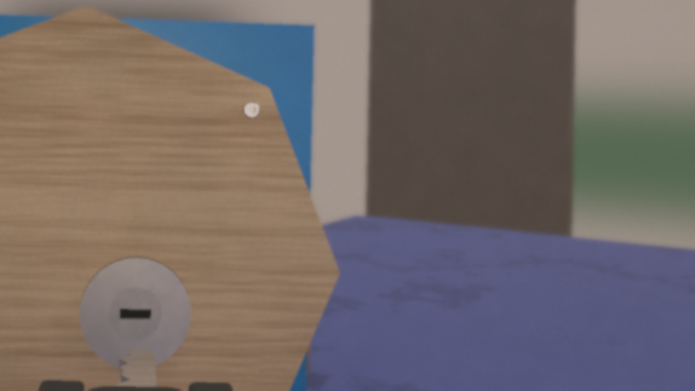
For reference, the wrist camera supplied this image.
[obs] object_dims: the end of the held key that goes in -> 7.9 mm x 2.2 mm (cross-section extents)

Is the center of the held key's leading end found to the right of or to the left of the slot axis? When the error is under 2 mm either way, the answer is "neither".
neither
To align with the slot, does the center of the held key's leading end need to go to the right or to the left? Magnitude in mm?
Right, 0.2 mm
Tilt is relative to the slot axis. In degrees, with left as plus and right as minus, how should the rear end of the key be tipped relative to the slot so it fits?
-2°
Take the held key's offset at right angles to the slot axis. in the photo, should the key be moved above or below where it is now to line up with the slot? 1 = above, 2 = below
1
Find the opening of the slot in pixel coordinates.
(135,313)
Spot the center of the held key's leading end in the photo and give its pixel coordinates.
(137,353)
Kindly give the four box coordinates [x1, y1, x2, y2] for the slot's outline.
[119, 308, 151, 318]
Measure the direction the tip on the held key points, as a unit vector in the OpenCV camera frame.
[-0.04, 0.04, 1.00]
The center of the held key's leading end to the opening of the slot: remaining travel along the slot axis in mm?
Hard to tell from nearly end-on: roughly 22 to 46 mm. A look from the side would help.
